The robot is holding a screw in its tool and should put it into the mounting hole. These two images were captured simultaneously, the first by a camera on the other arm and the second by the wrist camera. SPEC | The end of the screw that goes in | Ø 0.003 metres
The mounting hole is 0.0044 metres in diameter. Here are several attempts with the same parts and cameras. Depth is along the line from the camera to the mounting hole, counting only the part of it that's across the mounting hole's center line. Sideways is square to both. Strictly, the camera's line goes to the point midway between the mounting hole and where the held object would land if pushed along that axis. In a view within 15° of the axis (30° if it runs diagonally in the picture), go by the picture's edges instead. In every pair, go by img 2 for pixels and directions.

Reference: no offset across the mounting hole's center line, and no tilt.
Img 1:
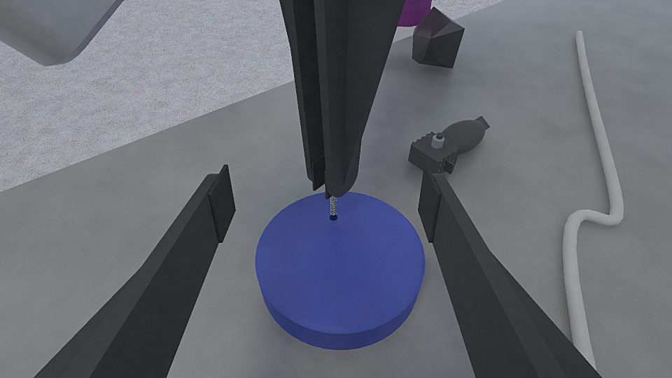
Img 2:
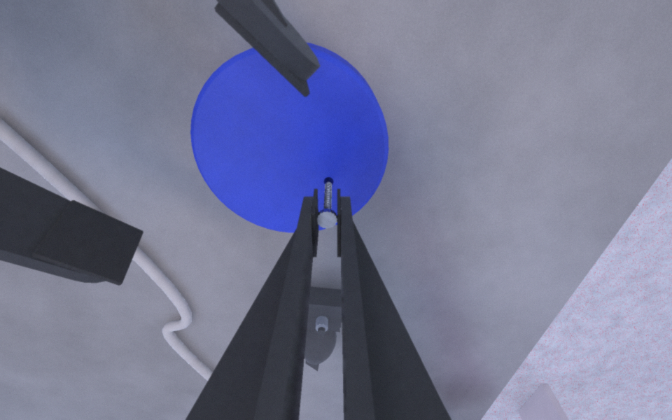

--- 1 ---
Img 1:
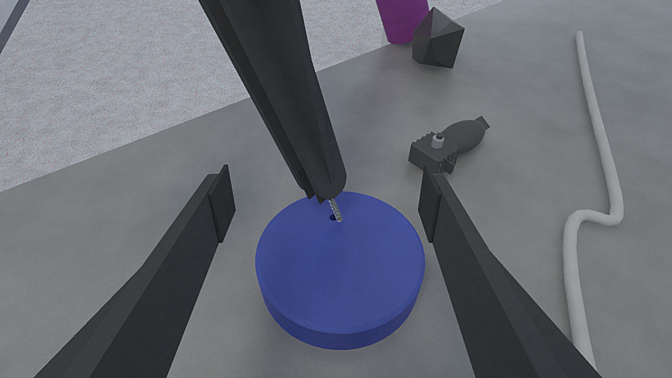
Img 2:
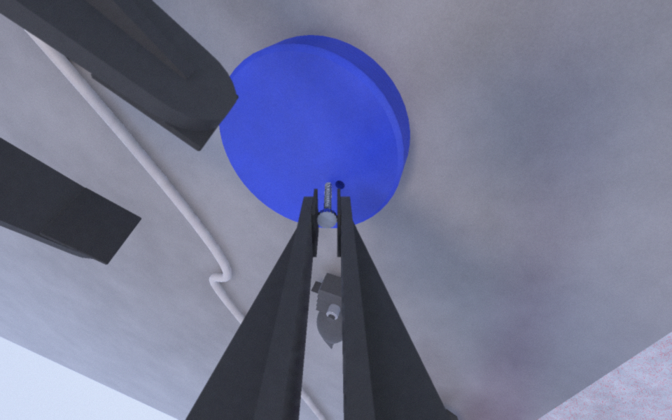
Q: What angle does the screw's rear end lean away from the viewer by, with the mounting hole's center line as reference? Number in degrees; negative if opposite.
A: -14

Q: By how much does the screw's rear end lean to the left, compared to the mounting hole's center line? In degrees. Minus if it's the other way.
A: -13

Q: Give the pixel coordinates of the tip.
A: (328, 185)

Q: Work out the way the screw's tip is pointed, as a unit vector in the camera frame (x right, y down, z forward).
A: [0.00, -0.52, 0.85]

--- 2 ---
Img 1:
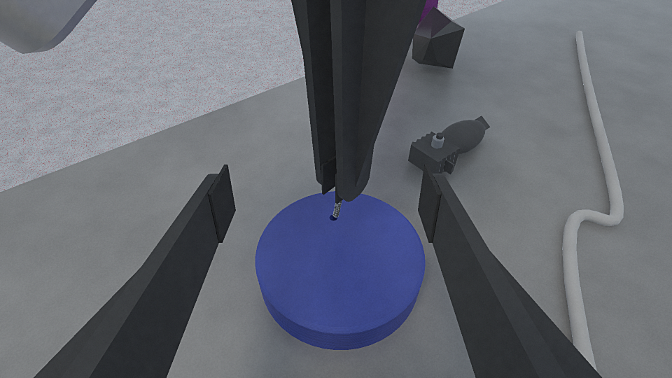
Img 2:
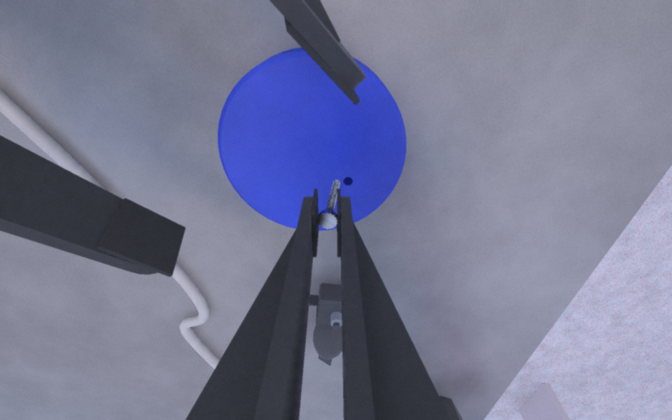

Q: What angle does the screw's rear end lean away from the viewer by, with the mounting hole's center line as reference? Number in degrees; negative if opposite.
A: 3

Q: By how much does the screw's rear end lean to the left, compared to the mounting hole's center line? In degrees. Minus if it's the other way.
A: 8

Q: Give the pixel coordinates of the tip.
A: (336, 182)

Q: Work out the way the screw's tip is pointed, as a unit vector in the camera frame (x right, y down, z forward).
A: [0.13, -0.57, 0.81]

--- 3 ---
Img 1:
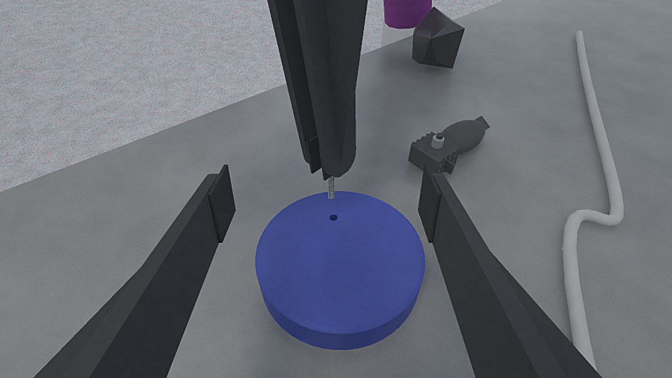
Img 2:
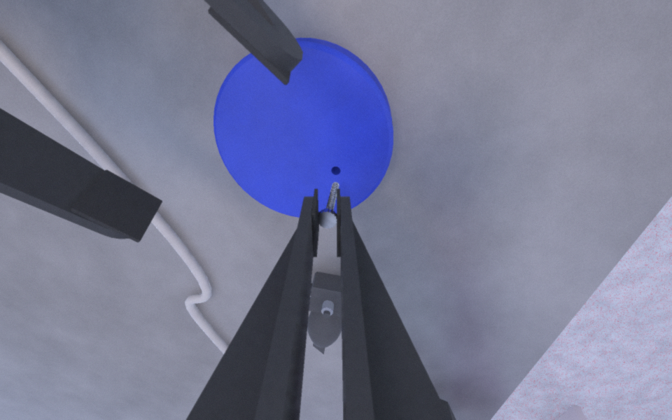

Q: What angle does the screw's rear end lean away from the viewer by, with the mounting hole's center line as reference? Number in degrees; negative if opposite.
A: 0

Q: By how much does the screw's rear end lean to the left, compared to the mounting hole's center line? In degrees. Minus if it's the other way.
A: 0

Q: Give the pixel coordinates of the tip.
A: (335, 185)

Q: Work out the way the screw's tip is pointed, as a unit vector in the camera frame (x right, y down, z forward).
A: [0.11, -0.52, 0.84]
